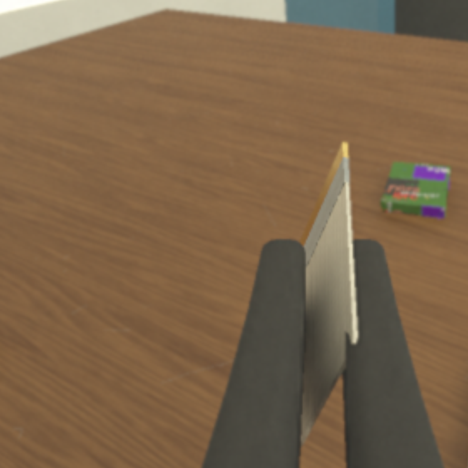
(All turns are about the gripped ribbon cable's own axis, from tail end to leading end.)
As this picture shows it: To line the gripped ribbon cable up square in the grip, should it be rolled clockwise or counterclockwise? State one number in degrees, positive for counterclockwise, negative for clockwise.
+19
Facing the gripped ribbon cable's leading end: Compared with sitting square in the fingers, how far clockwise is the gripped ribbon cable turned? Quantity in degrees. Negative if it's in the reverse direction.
-19
